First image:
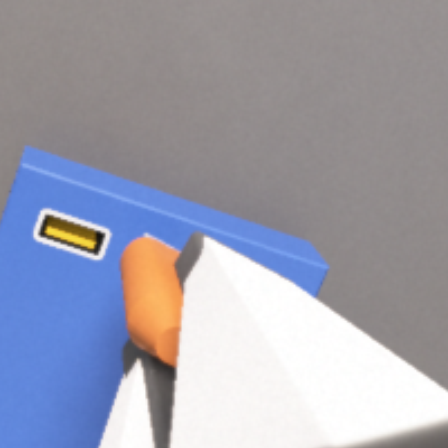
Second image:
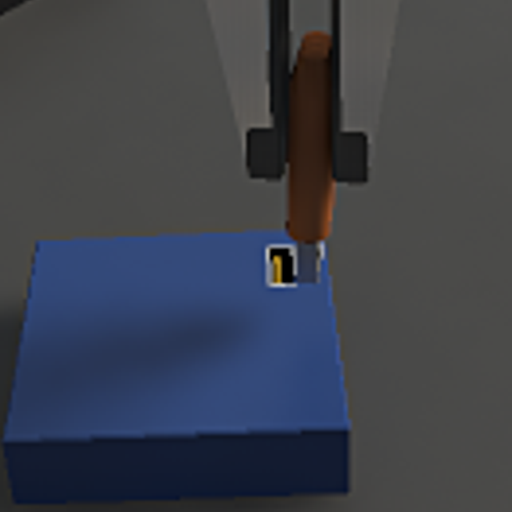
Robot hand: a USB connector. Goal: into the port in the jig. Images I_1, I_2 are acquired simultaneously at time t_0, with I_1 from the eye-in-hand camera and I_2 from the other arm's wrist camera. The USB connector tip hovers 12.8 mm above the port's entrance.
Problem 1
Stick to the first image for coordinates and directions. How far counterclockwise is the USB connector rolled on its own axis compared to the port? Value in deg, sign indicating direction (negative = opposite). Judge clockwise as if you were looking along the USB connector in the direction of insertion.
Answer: -9.6
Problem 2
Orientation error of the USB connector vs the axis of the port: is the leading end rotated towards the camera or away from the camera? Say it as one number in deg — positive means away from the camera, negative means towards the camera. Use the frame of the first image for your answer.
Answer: 2.7
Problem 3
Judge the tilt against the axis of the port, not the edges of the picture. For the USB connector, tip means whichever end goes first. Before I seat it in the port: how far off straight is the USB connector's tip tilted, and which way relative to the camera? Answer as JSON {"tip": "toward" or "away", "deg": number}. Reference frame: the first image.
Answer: {"tip": "away", "deg": 2.7}
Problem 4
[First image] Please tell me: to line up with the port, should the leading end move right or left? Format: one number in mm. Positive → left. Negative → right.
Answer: 17
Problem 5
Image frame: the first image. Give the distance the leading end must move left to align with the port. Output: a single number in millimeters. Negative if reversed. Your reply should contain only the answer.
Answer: 17
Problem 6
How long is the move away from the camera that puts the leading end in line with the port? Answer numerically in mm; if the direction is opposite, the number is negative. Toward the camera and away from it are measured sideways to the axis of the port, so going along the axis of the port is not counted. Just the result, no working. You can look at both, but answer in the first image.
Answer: -3
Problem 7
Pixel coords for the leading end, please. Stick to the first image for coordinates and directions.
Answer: [168, 258]
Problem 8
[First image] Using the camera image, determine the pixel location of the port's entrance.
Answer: [71, 234]
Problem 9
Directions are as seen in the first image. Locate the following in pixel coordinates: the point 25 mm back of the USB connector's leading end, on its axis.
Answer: [180, 299]
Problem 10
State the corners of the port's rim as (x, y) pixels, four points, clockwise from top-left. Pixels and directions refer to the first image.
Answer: [45, 212], [106, 233], [98, 256], [37, 235]
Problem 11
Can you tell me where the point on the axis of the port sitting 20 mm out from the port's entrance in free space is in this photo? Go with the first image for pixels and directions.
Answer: [71, 266]
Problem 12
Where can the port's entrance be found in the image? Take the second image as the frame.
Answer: [282, 265]
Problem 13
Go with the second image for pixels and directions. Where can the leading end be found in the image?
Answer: [308, 266]
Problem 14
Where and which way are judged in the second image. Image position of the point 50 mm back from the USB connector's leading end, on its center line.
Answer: [315, 47]
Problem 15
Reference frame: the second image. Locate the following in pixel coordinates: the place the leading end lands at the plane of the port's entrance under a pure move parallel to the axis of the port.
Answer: [309, 314]
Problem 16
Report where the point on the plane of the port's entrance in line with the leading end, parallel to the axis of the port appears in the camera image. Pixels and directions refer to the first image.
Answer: [162, 238]
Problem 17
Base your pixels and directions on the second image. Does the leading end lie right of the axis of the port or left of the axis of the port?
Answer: right
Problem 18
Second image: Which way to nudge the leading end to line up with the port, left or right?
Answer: left
